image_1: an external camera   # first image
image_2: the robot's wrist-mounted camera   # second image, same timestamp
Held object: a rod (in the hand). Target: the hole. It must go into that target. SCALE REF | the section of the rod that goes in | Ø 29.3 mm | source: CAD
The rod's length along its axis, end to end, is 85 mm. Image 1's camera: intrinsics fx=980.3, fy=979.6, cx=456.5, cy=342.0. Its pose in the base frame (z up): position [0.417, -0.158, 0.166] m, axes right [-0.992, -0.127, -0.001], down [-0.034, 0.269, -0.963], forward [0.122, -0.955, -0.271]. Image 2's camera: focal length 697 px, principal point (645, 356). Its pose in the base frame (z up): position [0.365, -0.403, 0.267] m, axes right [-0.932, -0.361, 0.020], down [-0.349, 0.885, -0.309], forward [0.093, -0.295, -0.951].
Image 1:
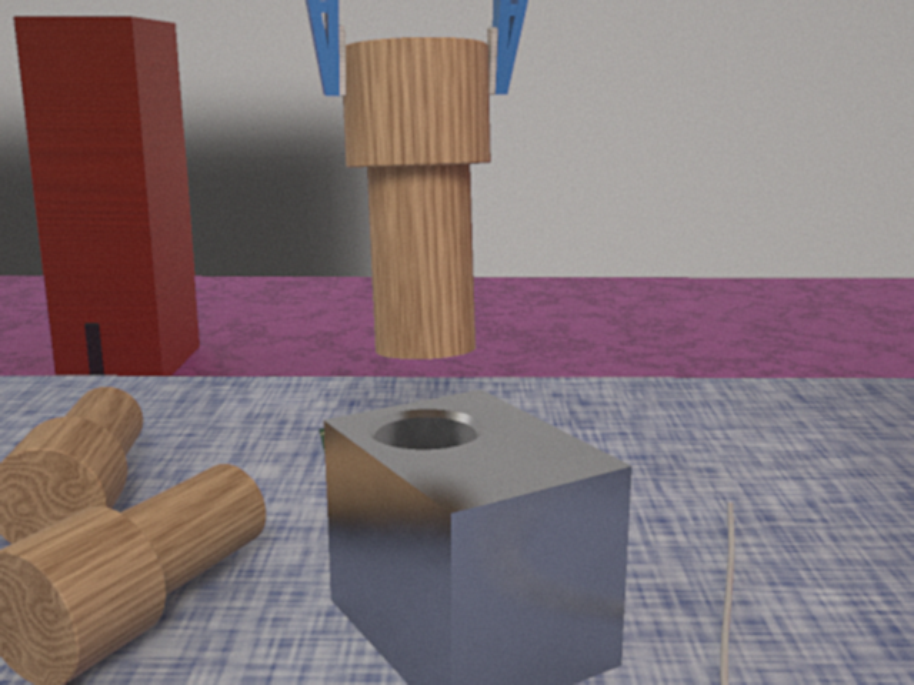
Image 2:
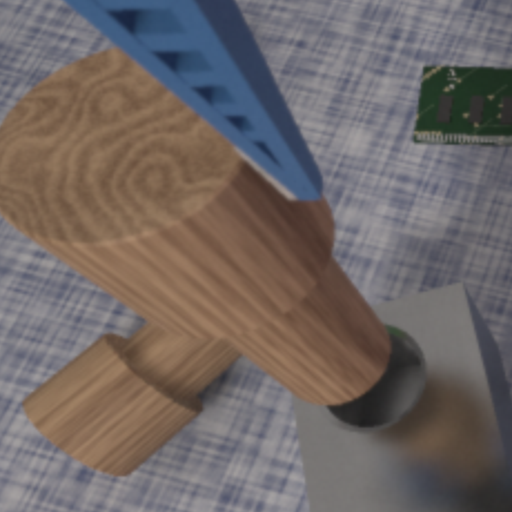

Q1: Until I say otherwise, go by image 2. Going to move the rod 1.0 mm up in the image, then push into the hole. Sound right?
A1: Not yet. Tilt the rod's tail end 6° down in the image, pivoting on its leading end. Then make that move, and guide it straight in.
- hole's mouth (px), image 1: (425, 428)
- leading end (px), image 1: (425, 349)
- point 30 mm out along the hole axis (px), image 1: (424, 331)
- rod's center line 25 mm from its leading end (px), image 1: (422, 263)
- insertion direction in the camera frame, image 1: [0.00, 0.96, 0.27]
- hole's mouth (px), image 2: (369, 376)
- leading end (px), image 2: (335, 354)
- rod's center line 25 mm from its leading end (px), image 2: (294, 311)
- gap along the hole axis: 25.0 mm
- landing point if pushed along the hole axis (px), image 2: (368, 379)
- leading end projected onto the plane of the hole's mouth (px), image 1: (426, 429)
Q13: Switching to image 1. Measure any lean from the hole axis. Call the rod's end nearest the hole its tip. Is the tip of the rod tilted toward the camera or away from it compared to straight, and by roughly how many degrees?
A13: Toward the camera, 6°
